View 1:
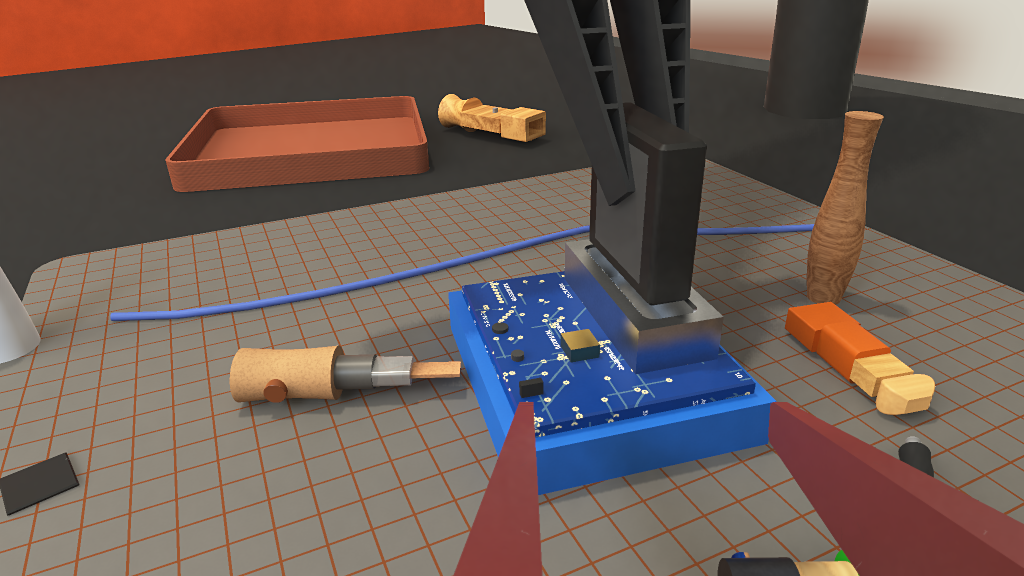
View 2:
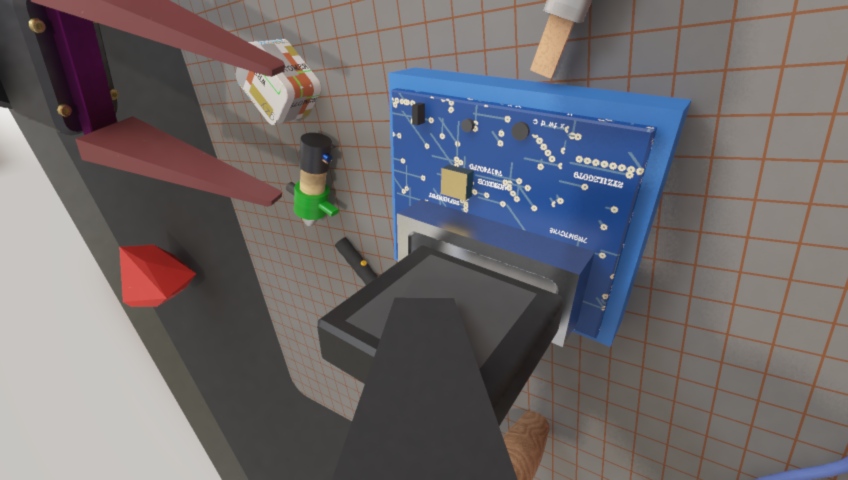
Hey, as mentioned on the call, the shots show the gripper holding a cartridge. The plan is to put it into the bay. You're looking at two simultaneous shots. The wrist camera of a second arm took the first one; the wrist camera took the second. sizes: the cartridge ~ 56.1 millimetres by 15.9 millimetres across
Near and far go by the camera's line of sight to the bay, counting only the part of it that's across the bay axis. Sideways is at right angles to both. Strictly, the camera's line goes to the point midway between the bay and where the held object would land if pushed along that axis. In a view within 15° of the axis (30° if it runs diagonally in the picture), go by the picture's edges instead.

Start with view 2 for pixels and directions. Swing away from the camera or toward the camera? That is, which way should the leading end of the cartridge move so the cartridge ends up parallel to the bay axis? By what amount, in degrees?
0°
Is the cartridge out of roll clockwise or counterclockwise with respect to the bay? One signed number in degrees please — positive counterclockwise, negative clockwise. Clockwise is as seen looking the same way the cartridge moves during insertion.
0
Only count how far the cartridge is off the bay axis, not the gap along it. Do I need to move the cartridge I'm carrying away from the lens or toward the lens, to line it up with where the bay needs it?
I need to move it away from the lens.
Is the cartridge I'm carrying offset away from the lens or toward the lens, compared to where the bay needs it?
It's offset toward the lens.
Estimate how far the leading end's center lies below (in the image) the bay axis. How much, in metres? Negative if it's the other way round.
0.0048
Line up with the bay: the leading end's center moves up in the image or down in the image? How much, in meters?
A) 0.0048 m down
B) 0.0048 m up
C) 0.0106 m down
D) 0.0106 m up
B
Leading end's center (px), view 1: x=635, y=268
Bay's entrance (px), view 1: x=635, y=275
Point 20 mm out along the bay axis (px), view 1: x=639, y=223
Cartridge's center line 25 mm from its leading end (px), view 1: x=639, y=204
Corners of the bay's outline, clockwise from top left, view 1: x=584, y=246, x=626, y=240, x=697, y=310, x=648, y=318
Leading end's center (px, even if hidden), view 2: x=485, y=284
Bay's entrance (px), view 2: x=474, y=276
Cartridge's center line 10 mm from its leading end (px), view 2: x=471, y=299
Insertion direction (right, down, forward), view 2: [0.57, -0.41, 0.71]
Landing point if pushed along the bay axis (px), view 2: x=485, y=284
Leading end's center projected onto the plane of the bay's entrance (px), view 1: x=635, y=269
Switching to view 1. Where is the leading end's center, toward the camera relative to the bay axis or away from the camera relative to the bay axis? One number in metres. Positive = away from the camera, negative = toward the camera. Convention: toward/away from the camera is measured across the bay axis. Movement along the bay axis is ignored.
0.0049
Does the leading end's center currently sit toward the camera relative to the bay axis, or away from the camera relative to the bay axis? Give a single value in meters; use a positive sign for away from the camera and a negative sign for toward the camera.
0.0049
